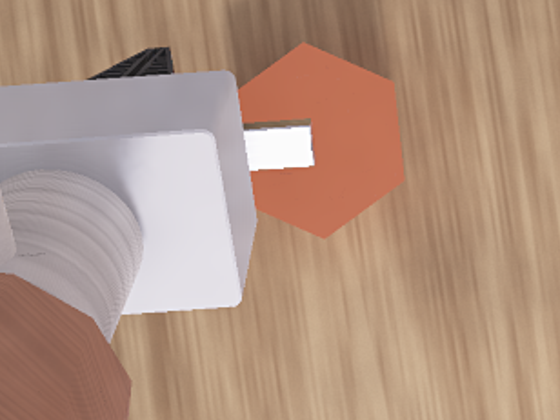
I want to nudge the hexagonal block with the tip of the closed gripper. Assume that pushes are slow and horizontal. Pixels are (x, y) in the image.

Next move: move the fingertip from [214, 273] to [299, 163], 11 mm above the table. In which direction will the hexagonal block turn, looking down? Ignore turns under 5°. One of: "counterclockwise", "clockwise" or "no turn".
no turn
